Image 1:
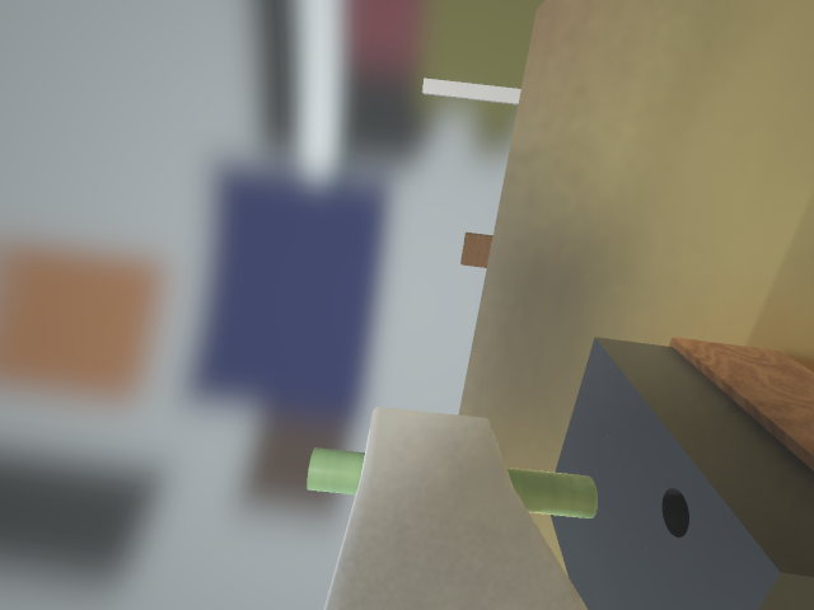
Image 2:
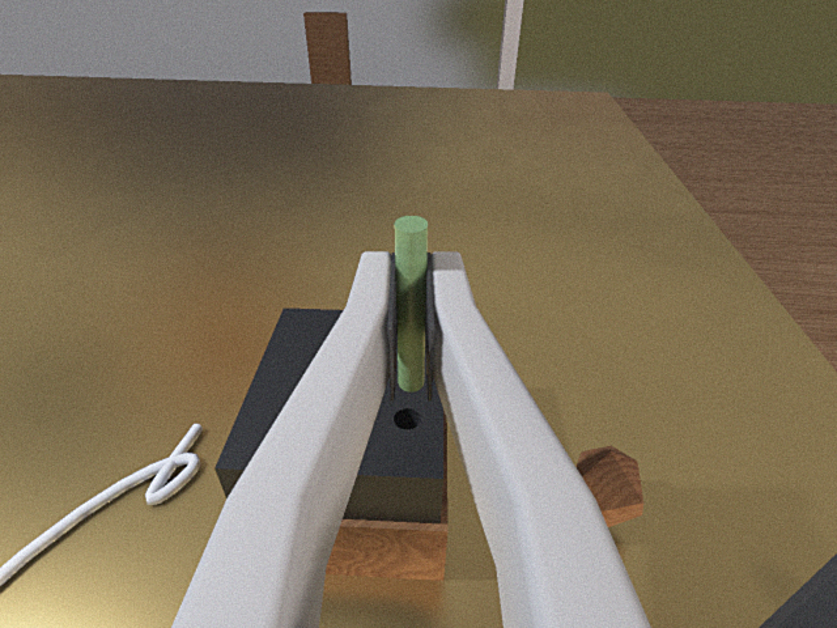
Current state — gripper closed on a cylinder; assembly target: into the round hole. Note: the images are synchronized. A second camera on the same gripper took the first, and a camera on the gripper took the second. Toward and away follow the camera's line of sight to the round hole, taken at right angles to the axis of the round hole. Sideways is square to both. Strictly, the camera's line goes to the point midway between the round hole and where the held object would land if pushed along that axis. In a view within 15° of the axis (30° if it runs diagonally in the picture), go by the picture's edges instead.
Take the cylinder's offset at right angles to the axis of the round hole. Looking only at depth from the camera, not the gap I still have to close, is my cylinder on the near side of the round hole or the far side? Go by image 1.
It's on the near side.

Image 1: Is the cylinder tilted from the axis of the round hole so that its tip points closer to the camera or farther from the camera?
farther

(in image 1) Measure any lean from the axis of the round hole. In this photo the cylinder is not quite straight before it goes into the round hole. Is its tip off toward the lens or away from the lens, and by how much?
Away from the lens, 2°
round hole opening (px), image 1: (675, 512)
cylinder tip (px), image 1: (588, 496)
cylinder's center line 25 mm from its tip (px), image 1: (465, 484)
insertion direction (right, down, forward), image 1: [0.99, 0.13, -0.03]
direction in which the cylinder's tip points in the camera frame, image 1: [0.99, 0.11, 0.02]
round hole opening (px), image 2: (407, 418)
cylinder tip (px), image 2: (411, 382)
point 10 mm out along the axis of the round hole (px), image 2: (407, 398)
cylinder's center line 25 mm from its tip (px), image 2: (411, 321)
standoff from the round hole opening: 18.0 mm
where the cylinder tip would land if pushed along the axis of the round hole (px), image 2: (411, 420)
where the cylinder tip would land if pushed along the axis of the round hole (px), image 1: (678, 509)

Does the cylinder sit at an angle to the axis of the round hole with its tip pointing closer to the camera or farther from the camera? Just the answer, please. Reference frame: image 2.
farther
